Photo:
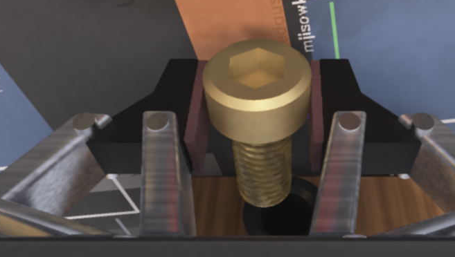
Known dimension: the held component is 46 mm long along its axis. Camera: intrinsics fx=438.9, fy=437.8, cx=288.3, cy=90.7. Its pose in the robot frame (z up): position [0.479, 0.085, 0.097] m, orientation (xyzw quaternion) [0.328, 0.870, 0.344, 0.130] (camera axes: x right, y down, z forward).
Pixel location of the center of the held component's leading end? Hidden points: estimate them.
(264, 185)

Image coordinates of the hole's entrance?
(286, 211)

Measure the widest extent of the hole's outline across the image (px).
53 px

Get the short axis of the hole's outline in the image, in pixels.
47 px

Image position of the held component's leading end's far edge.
(264, 165)

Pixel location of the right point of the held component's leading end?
(289, 183)

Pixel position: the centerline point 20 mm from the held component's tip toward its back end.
(261, 141)

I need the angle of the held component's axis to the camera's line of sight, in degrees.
35°

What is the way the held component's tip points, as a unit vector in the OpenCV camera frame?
[0.00, 0.73, 0.68]

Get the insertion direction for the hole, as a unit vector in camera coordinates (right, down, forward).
[0.00, 0.73, 0.68]

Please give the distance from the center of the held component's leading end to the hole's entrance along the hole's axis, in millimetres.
16 mm

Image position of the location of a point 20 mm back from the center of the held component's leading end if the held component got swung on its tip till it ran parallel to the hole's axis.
(261, 141)

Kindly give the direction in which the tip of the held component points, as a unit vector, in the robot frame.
[0.66, 0.75, 0.00]

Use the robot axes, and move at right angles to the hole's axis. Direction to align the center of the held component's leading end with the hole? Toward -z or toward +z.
-z

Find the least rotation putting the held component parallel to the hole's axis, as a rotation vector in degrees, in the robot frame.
[0, 0, 0]

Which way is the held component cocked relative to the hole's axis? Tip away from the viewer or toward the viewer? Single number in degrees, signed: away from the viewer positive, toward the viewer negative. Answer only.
0

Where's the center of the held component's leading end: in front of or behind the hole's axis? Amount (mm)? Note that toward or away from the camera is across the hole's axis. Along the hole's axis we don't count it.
In front, 1 mm

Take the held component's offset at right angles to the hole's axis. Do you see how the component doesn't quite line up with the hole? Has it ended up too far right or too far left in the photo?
It's ended up too far left.

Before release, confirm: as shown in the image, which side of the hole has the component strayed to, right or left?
Left
